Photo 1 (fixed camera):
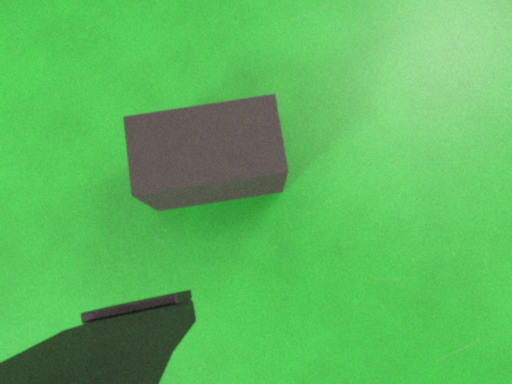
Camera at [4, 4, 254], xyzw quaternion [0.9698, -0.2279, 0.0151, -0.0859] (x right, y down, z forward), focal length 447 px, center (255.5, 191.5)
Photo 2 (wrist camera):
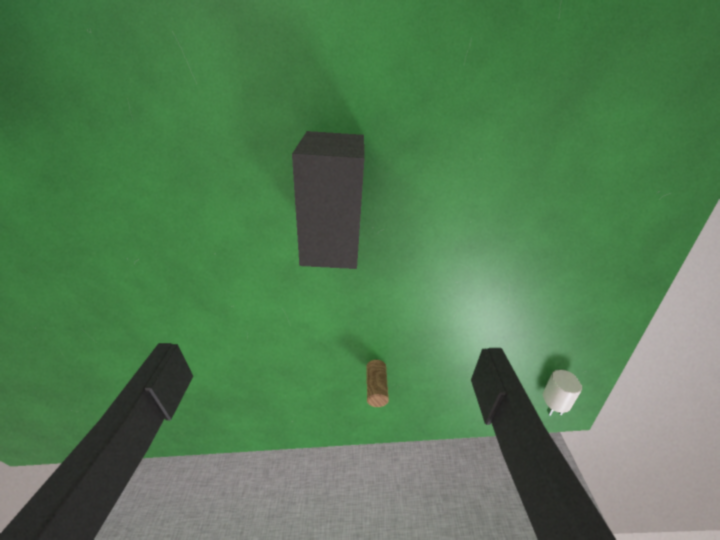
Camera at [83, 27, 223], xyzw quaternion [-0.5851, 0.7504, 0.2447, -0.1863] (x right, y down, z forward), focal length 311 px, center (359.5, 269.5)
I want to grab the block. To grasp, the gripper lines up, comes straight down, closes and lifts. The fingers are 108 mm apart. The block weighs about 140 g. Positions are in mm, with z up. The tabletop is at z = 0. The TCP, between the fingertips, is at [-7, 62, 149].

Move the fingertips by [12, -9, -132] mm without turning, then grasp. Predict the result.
It's held firmly, and lifts cleanly.

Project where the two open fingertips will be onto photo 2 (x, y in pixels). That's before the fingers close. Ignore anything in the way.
[275, 190] and [431, 192]

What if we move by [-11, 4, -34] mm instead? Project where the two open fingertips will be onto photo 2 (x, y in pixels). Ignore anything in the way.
[224, 317] and [447, 320]

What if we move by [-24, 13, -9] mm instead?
[199, 381] and [440, 384]

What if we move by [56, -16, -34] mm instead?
[183, 175] and [489, 180]

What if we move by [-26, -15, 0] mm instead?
[254, 394] and [514, 397]
